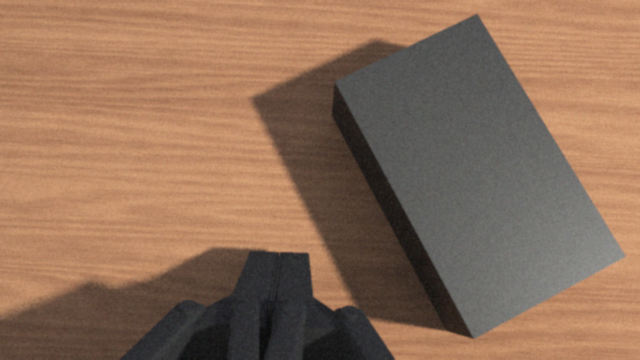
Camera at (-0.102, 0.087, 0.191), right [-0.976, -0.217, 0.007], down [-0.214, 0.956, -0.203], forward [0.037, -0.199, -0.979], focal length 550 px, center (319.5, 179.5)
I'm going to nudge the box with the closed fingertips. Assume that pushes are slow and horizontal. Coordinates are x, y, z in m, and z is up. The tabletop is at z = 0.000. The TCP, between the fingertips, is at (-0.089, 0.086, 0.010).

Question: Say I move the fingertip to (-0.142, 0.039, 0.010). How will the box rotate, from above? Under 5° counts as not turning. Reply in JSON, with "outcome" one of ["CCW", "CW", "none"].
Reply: {"outcome": "none"}

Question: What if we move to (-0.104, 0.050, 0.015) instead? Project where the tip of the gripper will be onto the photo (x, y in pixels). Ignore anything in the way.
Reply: (347, 181)

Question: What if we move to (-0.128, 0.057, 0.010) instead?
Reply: (413, 218)

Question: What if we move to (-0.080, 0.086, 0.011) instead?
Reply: (250, 274)

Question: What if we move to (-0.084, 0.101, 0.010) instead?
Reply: (252, 323)
